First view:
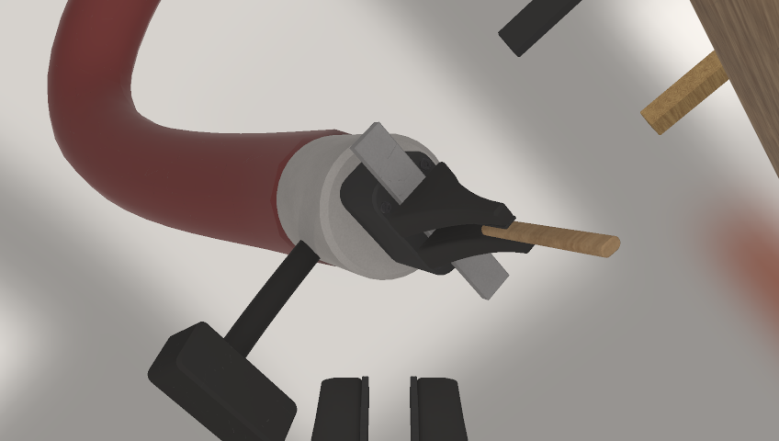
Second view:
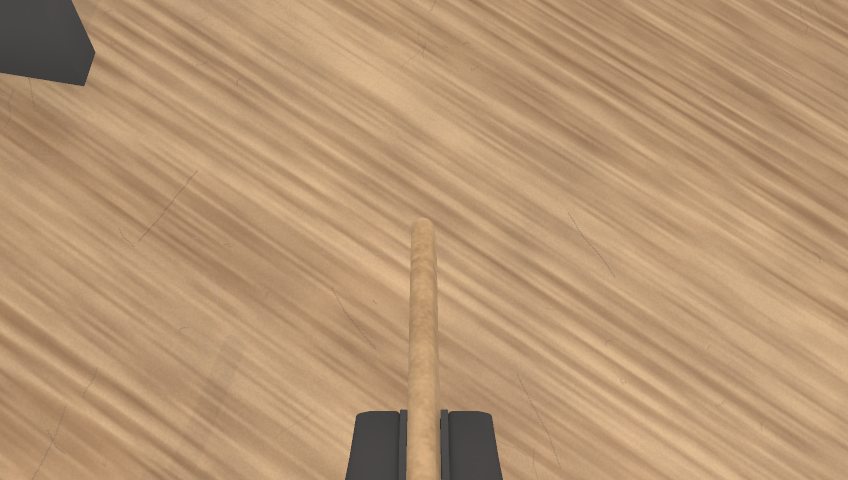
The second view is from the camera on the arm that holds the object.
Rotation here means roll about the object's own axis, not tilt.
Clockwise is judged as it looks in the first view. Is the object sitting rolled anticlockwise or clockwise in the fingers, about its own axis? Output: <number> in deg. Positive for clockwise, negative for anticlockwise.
11

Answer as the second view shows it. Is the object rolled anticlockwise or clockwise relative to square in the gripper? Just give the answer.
anticlockwise

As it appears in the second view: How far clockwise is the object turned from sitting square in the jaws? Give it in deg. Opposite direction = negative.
-11

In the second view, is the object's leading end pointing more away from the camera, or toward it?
away
